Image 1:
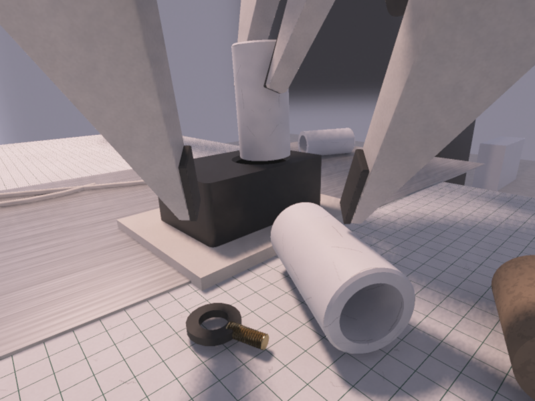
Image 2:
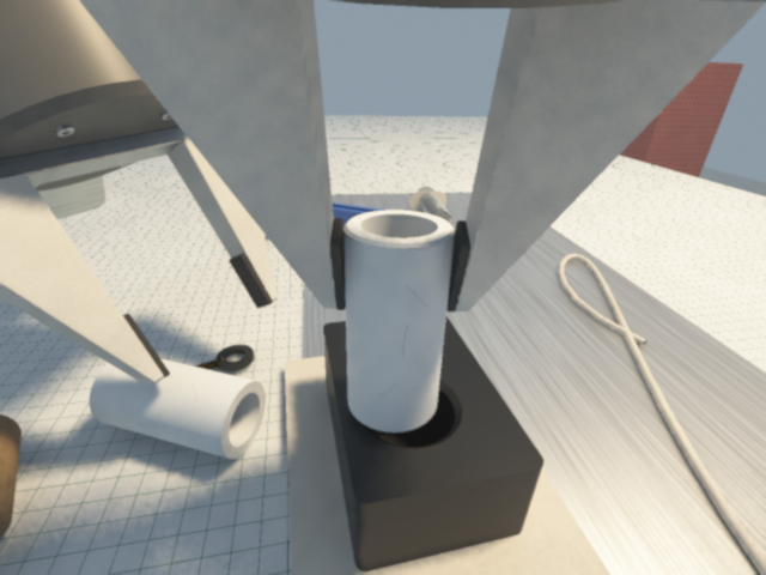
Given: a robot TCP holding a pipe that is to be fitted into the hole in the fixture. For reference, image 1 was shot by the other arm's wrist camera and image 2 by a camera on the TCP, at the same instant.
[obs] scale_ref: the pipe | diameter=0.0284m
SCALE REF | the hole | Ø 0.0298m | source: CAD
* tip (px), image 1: (265,154)
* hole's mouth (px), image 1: (260,158)
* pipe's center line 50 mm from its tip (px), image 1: (260,59)
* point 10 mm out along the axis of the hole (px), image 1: (260,141)
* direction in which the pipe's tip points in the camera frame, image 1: [0.06, 0.94, 0.35]
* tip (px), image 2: (392,398)
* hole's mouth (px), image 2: (409,405)
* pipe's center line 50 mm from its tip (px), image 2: (398,252)
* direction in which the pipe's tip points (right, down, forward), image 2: [-0.02, 0.89, 0.45]
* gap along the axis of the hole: 0.29 cm
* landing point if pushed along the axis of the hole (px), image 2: (392,404)
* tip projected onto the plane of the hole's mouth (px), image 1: (265,160)
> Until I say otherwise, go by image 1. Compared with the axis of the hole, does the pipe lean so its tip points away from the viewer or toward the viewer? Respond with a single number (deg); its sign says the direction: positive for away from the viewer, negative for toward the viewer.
1
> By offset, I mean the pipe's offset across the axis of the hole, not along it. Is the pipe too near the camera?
Yes
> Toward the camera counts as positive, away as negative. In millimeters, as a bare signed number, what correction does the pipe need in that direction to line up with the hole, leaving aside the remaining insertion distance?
-4.9
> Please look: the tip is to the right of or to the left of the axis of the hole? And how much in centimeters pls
right, 0.27 cm
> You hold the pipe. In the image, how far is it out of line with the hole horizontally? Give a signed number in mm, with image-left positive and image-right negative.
-2.7 mm
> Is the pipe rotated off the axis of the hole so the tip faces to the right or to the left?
right
